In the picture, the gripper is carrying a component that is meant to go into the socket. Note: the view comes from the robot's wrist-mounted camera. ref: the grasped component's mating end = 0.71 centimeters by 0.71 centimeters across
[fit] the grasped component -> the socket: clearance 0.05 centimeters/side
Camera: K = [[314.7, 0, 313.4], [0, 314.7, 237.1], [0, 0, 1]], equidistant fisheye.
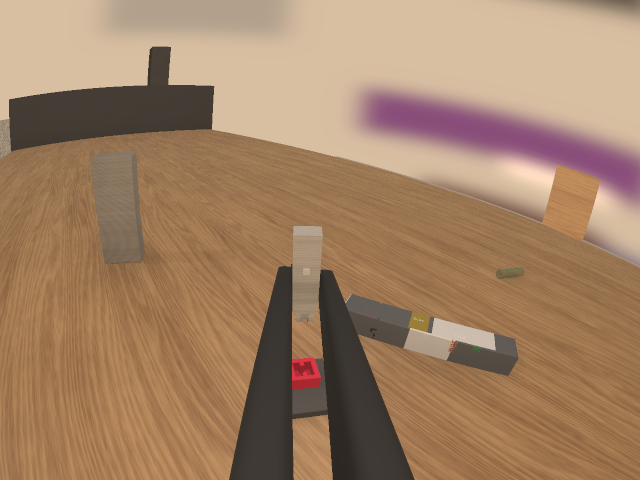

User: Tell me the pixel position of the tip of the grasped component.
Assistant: (304, 317)
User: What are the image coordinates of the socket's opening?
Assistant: (303, 368)
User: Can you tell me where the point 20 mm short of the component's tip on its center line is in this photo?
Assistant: (305, 277)
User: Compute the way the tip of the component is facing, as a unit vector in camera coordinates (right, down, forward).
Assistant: [-0.05, 0.87, 0.49]
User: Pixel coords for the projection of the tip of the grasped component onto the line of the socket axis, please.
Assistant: (308, 324)
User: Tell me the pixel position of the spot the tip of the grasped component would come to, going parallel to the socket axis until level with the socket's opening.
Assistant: (299, 362)
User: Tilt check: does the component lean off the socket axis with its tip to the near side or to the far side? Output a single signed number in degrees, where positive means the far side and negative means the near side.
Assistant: 6
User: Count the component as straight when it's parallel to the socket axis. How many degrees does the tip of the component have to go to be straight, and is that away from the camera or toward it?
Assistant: 6°, toward the camera
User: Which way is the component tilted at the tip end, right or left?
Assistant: Right
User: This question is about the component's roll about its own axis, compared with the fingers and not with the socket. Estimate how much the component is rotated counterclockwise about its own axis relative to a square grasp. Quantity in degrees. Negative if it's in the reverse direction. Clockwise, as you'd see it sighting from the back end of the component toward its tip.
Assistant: 0
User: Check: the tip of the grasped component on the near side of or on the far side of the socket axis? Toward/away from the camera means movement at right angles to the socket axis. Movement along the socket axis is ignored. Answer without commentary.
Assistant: Far side
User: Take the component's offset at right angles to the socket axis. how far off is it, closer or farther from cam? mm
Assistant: farther, 3.7 mm
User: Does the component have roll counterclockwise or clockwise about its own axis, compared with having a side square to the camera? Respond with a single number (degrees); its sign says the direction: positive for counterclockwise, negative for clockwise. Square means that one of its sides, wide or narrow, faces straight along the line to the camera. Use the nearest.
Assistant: 3
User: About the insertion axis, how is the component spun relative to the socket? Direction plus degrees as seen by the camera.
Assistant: CW 10°
